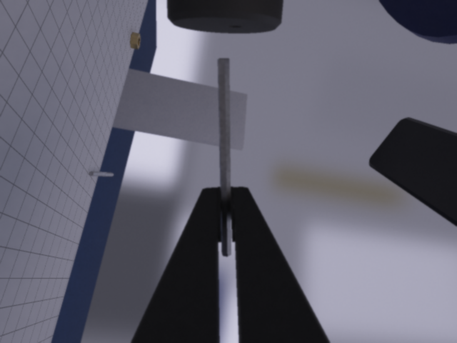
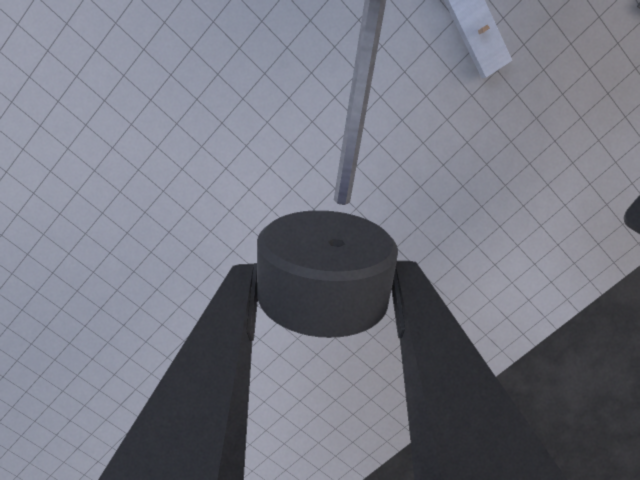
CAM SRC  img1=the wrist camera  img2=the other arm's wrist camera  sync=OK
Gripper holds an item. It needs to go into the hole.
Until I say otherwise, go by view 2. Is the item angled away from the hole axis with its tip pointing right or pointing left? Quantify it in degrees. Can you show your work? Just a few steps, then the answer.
Tip at (341, 202)
30 mm back along its center line: (366, 55)
If it were straight, that would be at (356, 53)
The difference has a component of 9.6 px right
At about 5.38 px/mm, that's 9.6 / 5.38 = 1.8 mm
Its back end leans asin(1.8 / 30) = 3° that way, so its tip points left
Answer: Left, 3°

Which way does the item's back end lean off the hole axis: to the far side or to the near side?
Near side

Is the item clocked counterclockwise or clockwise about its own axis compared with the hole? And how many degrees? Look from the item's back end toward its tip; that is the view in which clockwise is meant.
Counterclockwise, 4°

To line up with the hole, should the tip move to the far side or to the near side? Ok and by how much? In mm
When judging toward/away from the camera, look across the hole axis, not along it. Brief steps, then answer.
View 2: tip at (341, 202), hole at (336, 242)
View 1: tip at (223, 58), hole at (235, 26)
Let g be the gap along the axis, d the offset away from view 2's camera, and s the offset to the right in view 2
s ≈ 0.2 mm
In view 2 it looks 9.2 mm out along the axis: 0.88 g + 0.47 d = 9.2
In view 1 it looks -3.0 mm across the axis (right is positive): -0.98 d + 0.2 s = -3.0
Solving: g = 8.8 mm, d = 3.1 mm
Answer: Near side, 3.1 mm
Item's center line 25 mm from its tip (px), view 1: (224, 142)
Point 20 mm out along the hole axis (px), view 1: (232, 98)
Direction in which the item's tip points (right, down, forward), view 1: [-0.01, -0.96, -0.29]
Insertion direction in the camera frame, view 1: [0.04, -0.94, -0.33]
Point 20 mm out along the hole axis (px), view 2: (345, 156)
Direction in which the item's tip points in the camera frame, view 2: [-0.12, 0.86, 0.50]
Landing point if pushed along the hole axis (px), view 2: (338, 236)
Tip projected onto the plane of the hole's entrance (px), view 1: (224, 25)

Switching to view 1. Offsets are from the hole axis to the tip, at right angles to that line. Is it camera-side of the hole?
Yes.
